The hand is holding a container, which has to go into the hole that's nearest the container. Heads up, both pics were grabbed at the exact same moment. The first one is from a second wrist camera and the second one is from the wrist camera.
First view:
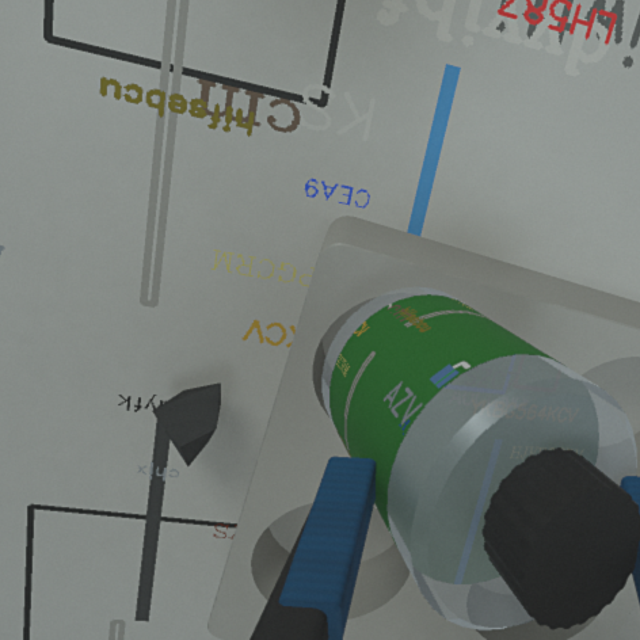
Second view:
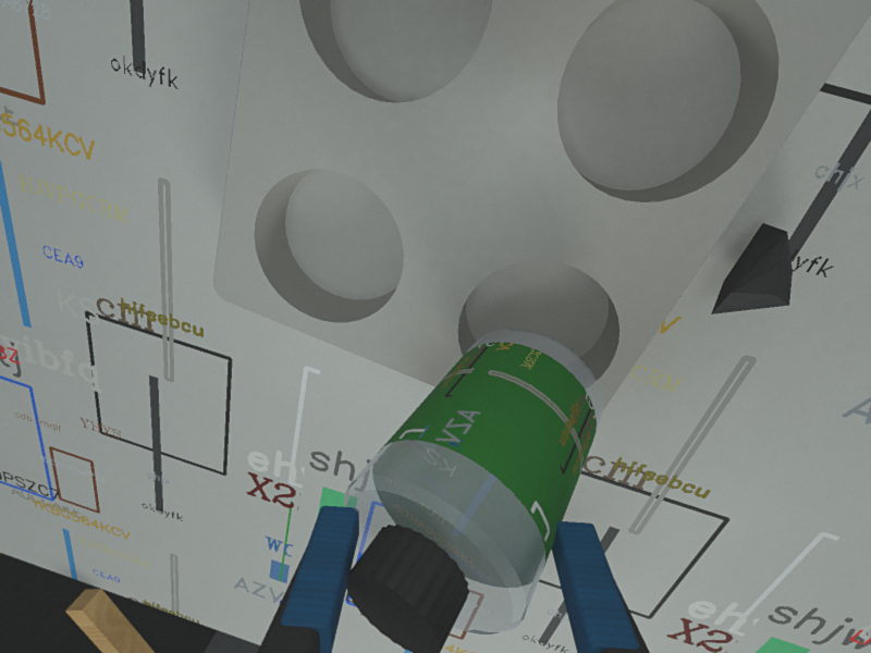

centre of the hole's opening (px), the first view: (403, 373)
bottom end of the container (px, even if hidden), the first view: (405, 367)
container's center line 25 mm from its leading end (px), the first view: (443, 407)
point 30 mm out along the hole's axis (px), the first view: (403, 438)
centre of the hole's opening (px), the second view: (536, 336)
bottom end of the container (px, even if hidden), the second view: (530, 388)
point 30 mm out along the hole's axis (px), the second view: (537, 383)
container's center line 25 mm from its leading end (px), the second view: (498, 439)
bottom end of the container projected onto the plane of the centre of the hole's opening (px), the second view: (529, 365)
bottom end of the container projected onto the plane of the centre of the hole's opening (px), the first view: (405, 340)

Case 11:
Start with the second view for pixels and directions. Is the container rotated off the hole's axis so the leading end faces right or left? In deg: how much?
20.7° right

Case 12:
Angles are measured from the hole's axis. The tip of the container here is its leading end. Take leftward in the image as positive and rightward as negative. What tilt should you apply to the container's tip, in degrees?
20.7°

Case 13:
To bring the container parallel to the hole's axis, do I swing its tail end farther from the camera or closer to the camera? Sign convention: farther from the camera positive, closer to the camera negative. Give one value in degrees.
-5.5

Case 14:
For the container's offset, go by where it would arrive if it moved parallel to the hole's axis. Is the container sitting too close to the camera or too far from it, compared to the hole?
Too far

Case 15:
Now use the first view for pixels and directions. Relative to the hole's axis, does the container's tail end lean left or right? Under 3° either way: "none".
right

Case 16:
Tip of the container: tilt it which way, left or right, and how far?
19.8° to the right
